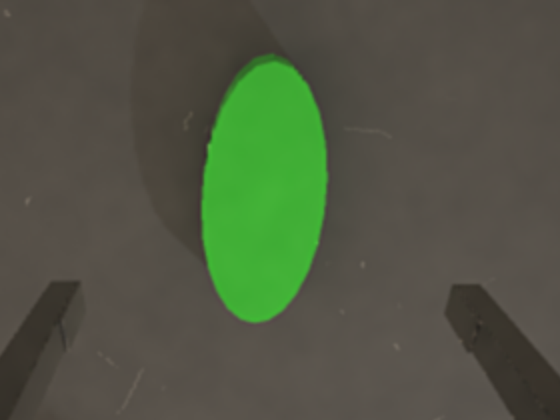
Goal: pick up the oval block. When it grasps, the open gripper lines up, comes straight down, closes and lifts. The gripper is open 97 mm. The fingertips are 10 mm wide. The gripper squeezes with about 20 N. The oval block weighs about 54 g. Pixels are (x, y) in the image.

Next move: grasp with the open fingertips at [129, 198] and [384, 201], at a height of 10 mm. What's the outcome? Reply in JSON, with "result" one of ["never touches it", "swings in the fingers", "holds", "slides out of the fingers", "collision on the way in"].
{"result": "holds"}
